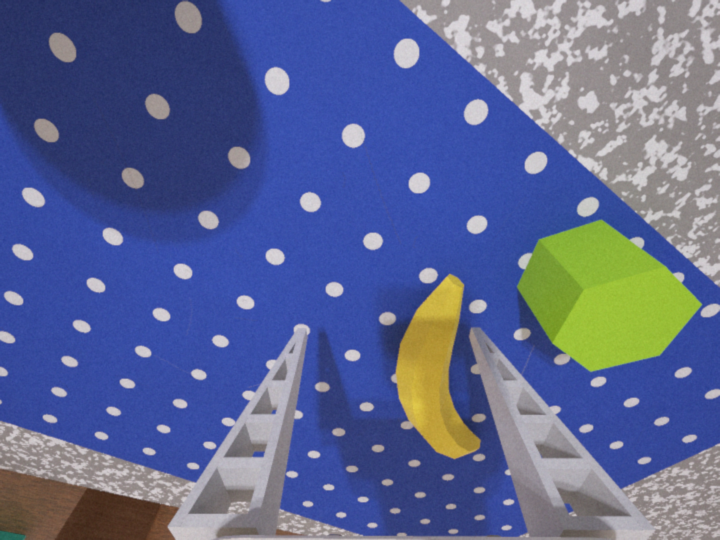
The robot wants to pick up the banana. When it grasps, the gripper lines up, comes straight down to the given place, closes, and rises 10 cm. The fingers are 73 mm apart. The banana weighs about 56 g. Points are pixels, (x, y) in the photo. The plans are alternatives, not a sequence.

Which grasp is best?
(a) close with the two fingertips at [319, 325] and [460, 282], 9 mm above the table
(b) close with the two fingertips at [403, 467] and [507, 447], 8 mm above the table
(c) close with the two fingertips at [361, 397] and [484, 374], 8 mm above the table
(c)

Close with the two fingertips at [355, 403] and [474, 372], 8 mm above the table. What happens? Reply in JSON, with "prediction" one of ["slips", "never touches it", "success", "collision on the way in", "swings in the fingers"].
{"prediction": "success"}

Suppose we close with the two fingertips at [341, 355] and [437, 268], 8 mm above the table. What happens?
The fingers miss it, and close on air.

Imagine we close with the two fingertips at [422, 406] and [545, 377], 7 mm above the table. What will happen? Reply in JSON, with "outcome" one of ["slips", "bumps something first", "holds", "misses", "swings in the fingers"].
{"outcome": "bumps something first"}

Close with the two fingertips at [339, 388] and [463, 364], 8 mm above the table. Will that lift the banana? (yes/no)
yes
